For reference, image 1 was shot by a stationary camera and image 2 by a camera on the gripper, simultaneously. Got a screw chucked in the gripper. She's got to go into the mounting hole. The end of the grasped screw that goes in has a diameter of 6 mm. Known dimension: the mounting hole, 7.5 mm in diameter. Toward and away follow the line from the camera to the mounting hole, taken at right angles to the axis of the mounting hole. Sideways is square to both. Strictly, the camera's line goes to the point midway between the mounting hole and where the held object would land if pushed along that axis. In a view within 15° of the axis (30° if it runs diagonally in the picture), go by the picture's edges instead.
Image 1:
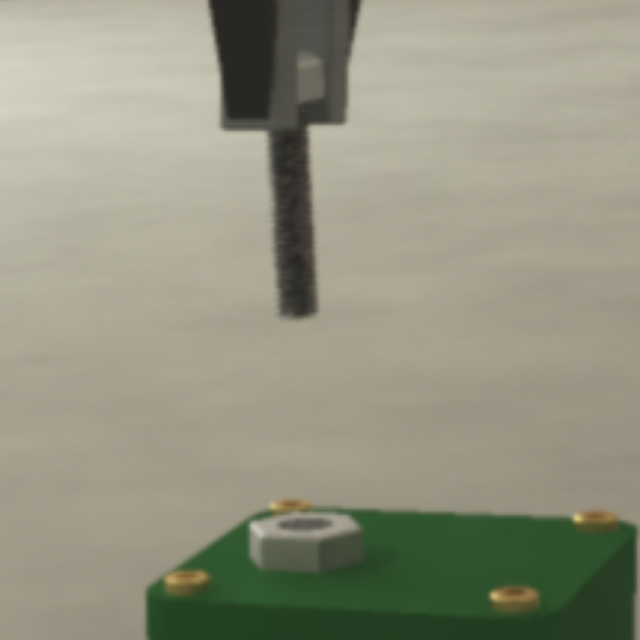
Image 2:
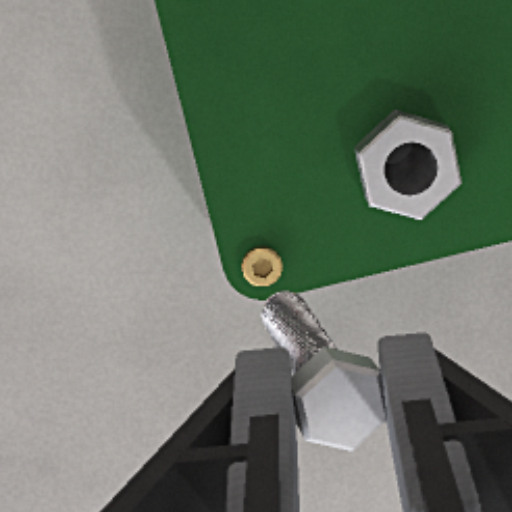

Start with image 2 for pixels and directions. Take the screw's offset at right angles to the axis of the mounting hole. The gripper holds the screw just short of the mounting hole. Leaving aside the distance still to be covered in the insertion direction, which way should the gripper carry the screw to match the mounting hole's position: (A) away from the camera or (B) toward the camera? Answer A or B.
B
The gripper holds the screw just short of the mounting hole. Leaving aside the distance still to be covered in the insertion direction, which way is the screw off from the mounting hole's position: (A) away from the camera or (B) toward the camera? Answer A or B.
A
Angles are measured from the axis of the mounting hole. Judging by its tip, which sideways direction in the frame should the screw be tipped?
Right
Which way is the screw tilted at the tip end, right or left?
Left
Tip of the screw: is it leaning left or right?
Left.
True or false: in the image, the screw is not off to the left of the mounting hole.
False
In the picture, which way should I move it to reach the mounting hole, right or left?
right
